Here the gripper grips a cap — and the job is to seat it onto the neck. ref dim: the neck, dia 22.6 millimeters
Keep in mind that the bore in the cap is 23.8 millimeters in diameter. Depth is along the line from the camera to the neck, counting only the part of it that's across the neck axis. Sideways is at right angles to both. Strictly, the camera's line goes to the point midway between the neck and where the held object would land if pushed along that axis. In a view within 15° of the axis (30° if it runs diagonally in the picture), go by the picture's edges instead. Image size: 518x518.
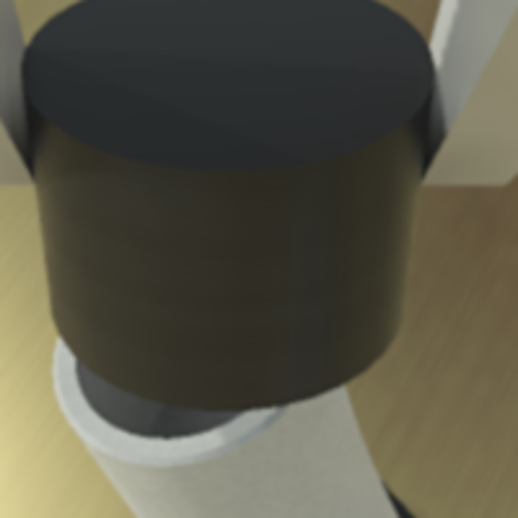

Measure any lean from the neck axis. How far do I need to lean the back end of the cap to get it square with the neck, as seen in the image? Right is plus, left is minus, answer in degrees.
-18°
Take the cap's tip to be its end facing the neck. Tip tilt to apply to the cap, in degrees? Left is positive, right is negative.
-18°
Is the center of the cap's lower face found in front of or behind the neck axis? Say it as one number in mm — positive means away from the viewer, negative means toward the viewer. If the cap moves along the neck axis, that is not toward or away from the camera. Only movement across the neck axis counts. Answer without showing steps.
-3
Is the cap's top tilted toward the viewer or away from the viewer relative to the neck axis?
Away
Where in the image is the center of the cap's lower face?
(227, 290)
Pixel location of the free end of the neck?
(182, 339)
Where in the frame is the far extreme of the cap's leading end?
(172, 196)
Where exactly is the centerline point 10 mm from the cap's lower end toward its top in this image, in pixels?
(227, 178)
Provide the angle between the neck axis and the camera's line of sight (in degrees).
38
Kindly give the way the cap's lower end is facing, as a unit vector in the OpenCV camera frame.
[0.00, 0.75, 0.66]
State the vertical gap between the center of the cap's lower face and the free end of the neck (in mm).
7
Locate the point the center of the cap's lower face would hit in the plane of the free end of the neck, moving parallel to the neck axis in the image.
(248, 338)
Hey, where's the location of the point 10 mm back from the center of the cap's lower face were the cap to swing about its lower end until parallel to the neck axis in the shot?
(192, 206)
